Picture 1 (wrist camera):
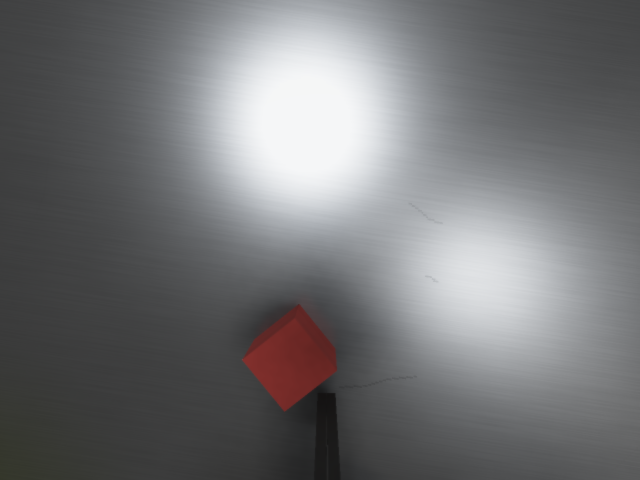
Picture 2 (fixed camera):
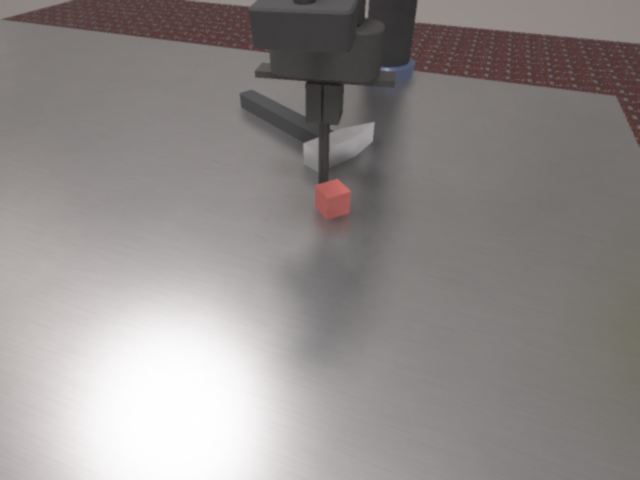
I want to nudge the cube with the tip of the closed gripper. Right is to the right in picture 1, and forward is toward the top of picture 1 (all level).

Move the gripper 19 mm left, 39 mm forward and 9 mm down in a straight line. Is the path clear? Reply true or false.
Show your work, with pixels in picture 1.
Path of the gripper's tip: (326, 414) to (282, 313)
Height above the table: 7 mm to -2 mm
After 9 mm, a finger hits the cube at (307, 389).
Answer: false
